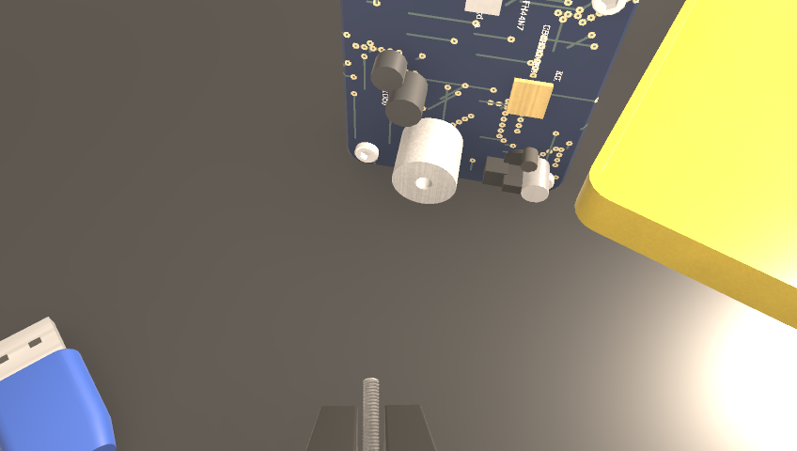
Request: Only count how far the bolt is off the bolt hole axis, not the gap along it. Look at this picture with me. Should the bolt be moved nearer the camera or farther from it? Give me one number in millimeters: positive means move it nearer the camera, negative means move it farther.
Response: +0.7 mm

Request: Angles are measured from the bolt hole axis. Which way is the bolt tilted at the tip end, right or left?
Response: Left

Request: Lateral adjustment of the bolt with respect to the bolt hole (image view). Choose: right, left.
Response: Right

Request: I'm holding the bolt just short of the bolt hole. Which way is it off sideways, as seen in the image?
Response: Left.
